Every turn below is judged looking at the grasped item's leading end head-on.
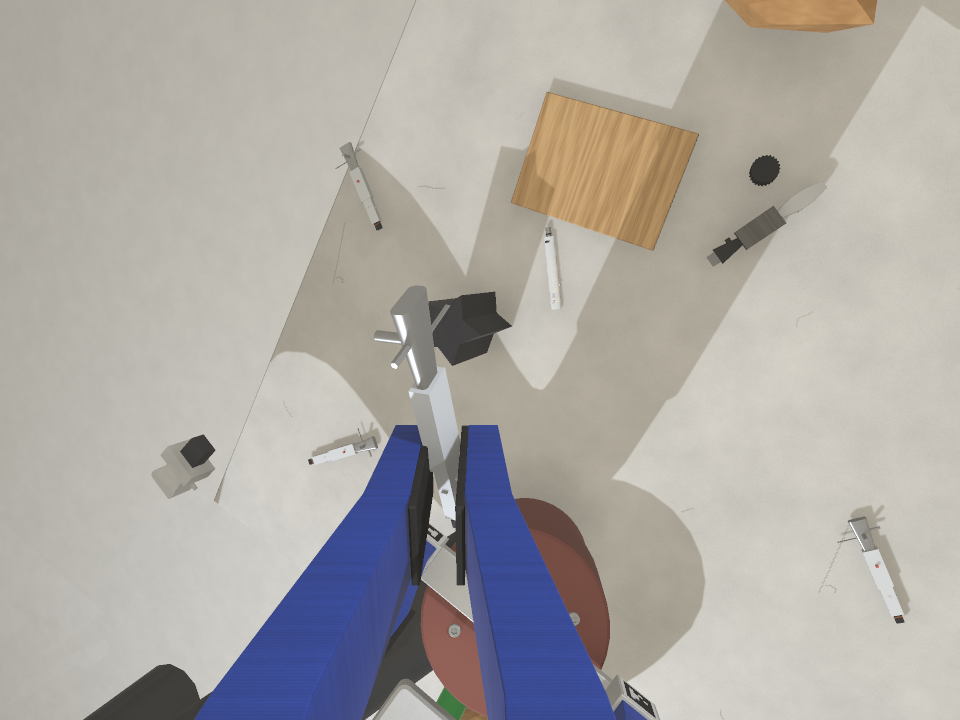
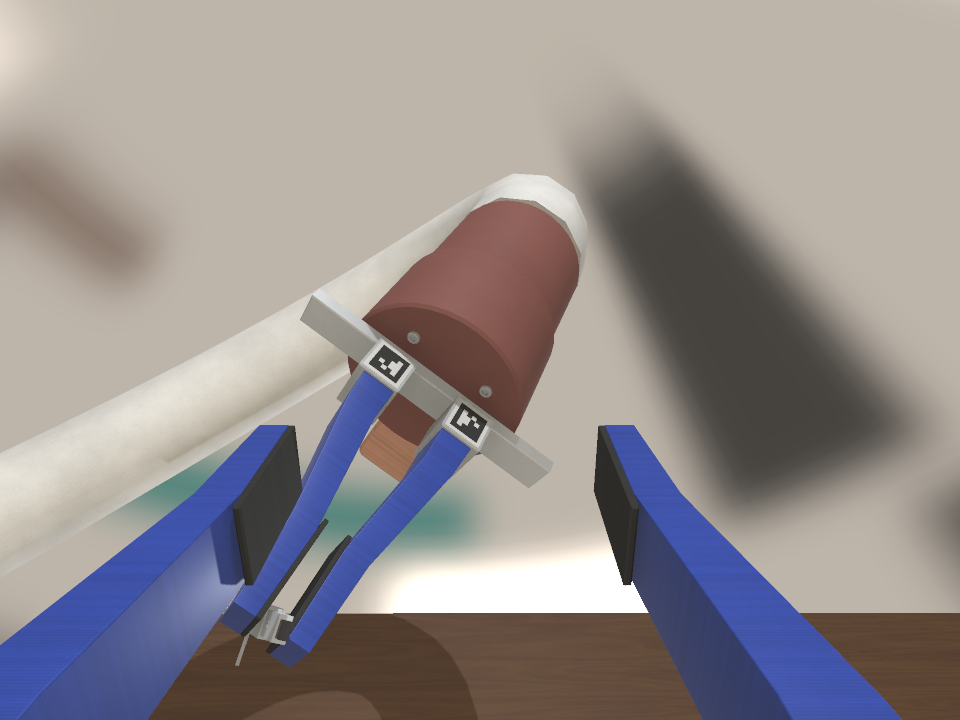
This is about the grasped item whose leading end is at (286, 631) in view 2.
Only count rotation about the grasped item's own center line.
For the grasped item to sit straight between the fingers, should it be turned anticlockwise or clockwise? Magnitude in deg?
19 degrees clockwise
